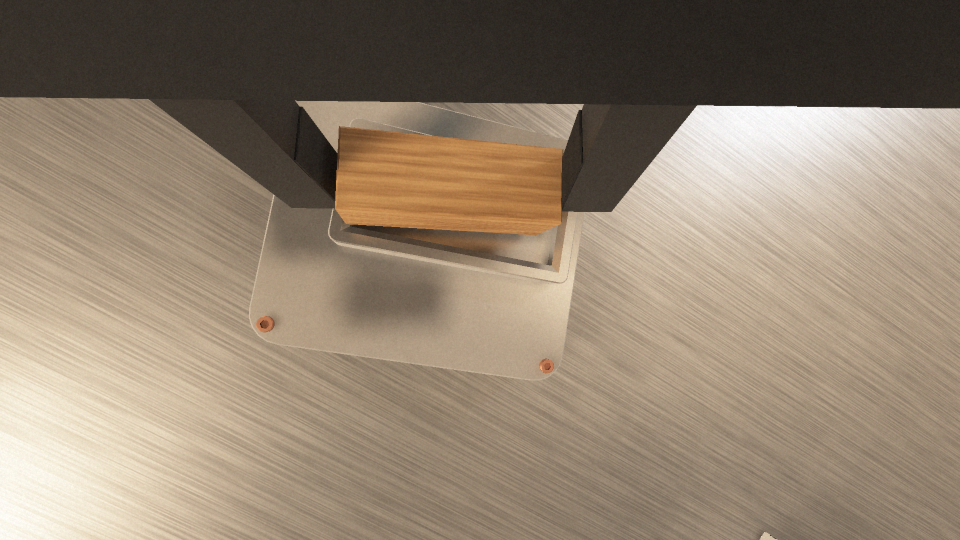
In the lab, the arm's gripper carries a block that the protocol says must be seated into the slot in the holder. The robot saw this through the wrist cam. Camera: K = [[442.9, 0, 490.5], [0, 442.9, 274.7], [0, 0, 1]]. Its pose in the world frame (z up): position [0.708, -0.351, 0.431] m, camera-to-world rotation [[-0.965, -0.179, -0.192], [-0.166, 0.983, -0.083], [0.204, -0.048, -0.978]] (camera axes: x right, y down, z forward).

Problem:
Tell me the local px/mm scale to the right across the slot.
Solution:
3.3
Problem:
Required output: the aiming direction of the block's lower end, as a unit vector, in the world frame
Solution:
[0.00, 0.00, -1.00]
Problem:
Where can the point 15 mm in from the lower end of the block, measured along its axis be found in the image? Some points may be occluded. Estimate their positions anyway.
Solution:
[452, 184]
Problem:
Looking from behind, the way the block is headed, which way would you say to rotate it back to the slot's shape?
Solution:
Clockwise.
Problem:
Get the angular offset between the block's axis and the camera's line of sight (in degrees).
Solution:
14
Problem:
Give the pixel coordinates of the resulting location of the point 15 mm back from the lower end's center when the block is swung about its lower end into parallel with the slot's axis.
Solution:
[452, 184]
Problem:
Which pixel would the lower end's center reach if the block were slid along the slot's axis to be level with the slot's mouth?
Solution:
[445, 198]
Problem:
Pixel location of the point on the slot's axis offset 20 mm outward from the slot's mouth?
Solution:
[474, 187]
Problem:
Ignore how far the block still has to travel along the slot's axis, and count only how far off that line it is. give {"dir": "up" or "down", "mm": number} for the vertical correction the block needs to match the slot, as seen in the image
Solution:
{"dir": "down", "mm": 1.3}
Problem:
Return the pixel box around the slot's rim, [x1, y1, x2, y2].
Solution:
[348, 137, 566, 265]
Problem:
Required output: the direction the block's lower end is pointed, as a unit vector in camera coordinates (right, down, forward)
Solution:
[-0.20, 0.05, 0.98]
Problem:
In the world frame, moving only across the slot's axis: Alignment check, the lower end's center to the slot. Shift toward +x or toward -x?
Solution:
-x
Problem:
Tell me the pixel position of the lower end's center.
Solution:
[446, 197]
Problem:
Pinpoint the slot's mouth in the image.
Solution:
[463, 203]
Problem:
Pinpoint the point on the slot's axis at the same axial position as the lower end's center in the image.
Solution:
[464, 202]
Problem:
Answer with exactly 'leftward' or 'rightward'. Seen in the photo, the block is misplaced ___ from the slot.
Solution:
leftward
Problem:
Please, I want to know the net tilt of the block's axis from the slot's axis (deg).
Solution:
0
